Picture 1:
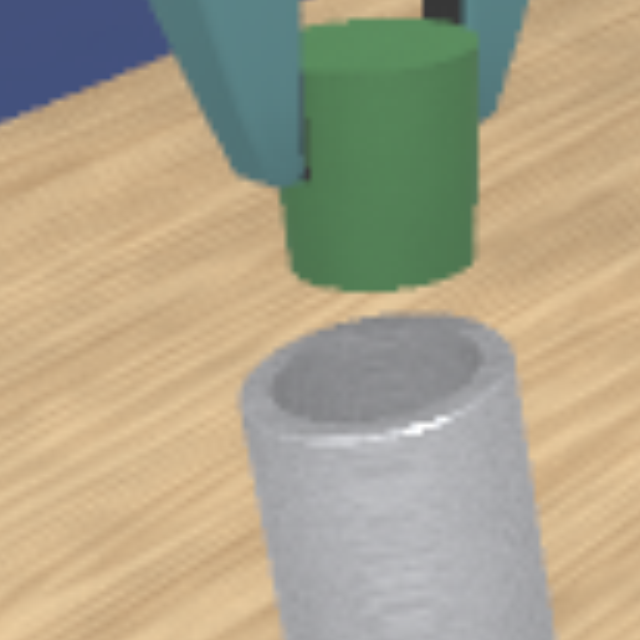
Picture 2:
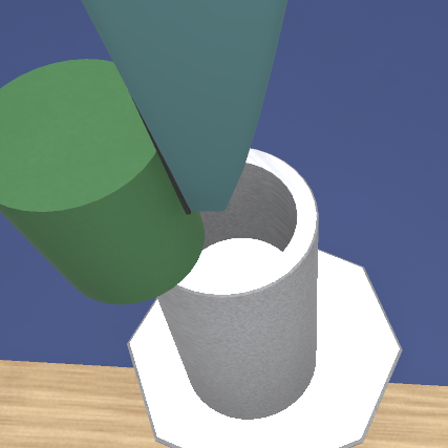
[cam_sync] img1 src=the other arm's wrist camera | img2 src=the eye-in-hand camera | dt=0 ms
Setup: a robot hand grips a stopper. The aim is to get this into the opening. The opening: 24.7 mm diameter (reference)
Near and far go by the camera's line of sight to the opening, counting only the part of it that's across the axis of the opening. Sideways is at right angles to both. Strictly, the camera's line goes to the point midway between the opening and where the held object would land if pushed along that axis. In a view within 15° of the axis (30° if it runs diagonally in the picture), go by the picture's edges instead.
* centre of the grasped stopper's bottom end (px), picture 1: [383, 259]
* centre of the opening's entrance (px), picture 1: [376, 372]
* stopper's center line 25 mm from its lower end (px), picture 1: [372, 62]
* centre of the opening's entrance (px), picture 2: [227, 216]
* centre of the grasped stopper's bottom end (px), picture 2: [134, 242]
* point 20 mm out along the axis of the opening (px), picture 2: [214, 144]
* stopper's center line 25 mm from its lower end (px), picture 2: [72, 141]
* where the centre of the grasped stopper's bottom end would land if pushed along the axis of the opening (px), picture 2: [142, 263]
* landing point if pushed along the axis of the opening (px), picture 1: [391, 310]
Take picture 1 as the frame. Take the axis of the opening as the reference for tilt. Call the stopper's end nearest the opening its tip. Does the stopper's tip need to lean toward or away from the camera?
It needs to lean away from the camera.
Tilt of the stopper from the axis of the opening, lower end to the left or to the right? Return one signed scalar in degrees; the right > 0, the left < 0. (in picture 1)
-6
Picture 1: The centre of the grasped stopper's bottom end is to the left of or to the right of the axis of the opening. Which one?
right
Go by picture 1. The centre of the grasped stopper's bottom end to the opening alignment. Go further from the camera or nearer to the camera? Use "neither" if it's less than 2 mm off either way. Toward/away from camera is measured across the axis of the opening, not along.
nearer
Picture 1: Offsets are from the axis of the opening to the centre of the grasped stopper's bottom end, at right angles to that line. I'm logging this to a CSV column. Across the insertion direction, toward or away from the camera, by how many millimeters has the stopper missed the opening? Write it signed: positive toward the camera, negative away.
-16
